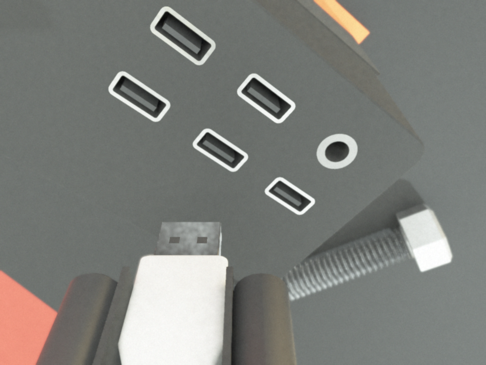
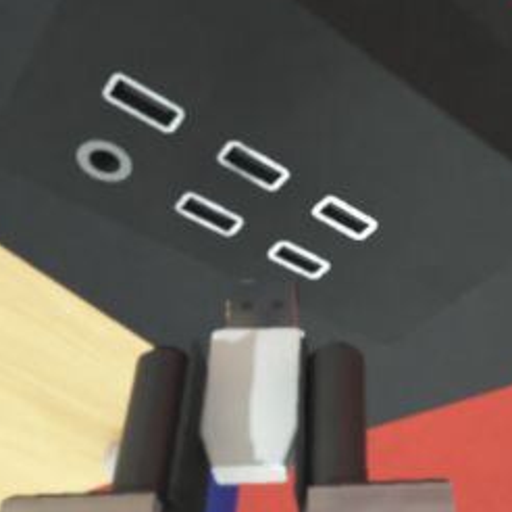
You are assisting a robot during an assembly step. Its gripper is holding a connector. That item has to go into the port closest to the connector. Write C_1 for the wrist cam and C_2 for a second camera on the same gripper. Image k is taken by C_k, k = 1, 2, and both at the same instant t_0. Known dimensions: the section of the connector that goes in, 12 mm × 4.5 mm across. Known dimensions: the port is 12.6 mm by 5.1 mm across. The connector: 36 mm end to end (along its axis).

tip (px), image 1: (191, 230)
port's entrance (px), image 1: (220, 150)
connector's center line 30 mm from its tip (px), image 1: (173, 358)
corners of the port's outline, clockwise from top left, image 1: (207, 130), (245, 156), (233, 169), (195, 144)
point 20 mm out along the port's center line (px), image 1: (219, 195)
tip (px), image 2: (265, 287)
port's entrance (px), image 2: (253, 166)
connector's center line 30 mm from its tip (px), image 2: (253, 437)
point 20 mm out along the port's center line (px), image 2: (242, 234)
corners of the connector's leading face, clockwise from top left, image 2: (230, 280), (296, 279), (298, 294), (234, 296)
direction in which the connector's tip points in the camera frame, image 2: [-0.06, -0.78, 0.62]
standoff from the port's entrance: 3.28 cm
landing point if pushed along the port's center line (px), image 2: (279, 170)
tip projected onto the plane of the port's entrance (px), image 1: (199, 147)
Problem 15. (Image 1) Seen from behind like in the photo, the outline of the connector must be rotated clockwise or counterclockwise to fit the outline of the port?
clockwise
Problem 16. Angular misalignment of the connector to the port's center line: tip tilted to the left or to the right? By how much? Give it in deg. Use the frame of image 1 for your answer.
right, 2°
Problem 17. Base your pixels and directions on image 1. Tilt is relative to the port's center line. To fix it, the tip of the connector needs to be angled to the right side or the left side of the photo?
It needs to be angled to the left side.
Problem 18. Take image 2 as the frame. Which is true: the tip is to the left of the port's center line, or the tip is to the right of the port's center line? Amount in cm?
right, 0.55 cm
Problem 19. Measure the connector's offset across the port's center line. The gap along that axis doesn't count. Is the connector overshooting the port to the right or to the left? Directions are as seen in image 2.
right
